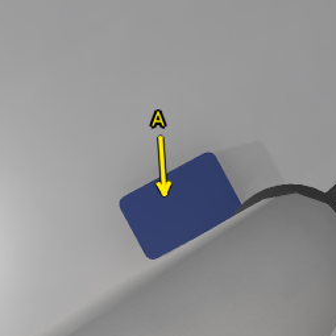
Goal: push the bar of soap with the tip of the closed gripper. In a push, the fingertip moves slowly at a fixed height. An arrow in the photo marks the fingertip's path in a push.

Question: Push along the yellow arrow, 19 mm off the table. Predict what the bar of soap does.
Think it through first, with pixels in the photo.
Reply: The push goes from (160, 137) to (164, 193).
In the photo, it goes mostly down.
The center of mass is at (181, 205).
The push's line passes left of the center of mass.
Pushing down, left of the center of mass, turns it counterclockwise.
Answer: It slides, and turns counterclockwise by about 15° (seen from above).
